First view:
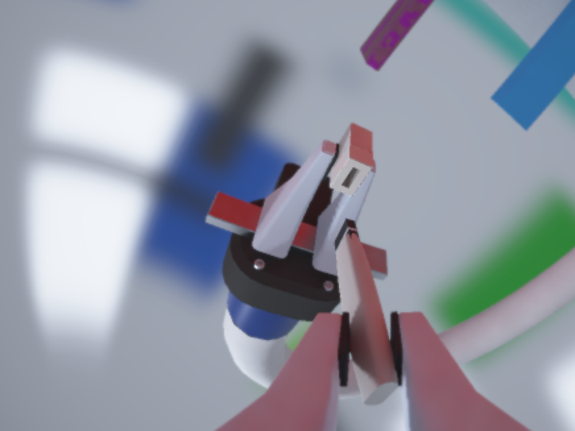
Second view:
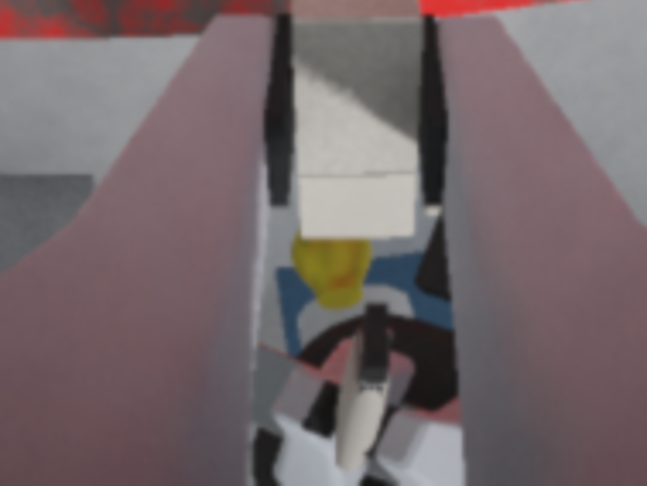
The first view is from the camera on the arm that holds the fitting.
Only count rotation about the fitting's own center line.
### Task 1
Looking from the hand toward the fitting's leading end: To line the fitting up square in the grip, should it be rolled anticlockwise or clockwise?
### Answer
Anticlockwise
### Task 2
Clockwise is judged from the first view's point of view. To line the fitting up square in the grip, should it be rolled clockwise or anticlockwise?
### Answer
Anticlockwise
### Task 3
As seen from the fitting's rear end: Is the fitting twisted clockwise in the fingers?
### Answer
Yes
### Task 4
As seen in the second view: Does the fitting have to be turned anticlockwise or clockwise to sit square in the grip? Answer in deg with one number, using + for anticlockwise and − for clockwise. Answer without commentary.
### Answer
-26
